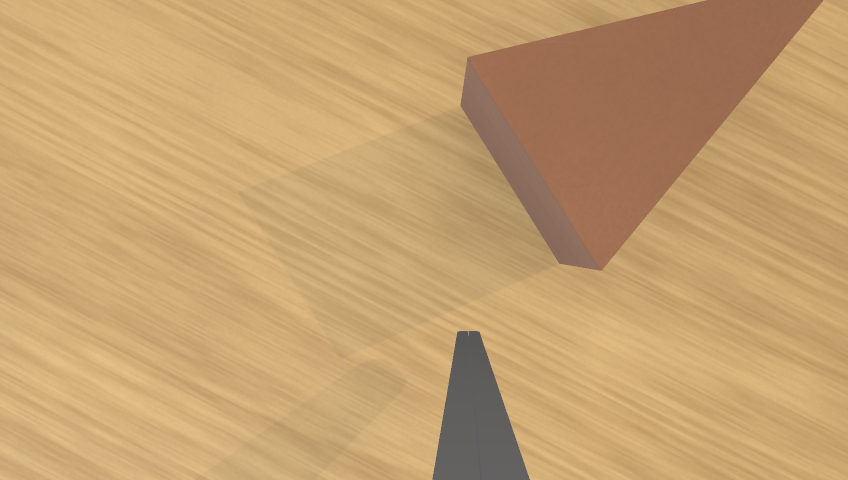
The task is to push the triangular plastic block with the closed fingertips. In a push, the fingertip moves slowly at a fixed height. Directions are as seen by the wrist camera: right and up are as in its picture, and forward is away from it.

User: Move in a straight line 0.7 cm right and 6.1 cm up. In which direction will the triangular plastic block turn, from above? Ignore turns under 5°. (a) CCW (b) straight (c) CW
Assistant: c

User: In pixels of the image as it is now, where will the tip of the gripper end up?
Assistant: (498, 79)

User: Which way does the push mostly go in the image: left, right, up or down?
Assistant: up

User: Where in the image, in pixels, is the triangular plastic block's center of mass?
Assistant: (609, 120)

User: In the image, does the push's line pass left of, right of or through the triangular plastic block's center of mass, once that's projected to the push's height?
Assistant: Left of it
